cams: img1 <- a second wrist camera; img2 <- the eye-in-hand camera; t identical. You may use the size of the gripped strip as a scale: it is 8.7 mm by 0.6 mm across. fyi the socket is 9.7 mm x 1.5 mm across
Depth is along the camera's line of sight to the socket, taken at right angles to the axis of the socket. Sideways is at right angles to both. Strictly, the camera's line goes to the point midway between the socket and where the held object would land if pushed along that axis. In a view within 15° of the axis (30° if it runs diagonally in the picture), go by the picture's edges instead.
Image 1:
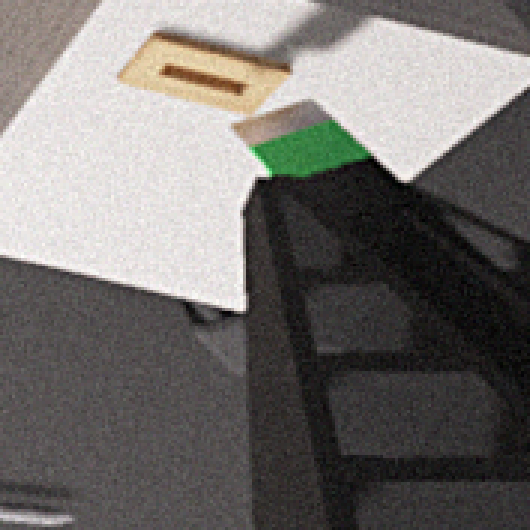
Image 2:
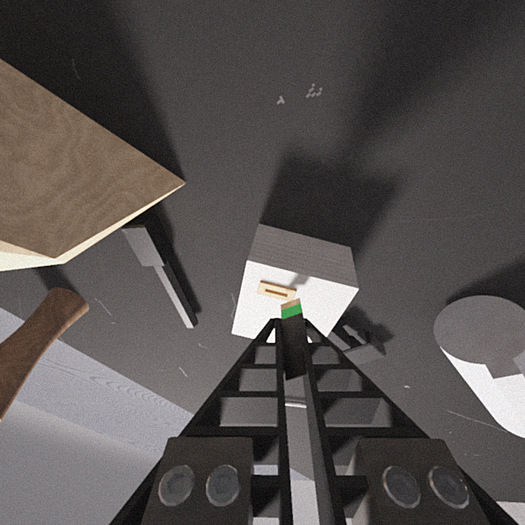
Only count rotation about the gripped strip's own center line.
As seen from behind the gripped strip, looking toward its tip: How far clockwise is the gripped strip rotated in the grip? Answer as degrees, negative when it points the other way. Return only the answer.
-24
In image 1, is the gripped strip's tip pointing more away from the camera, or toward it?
away
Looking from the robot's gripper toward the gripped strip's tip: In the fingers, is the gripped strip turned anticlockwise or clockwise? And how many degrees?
anticlockwise, 24 deg
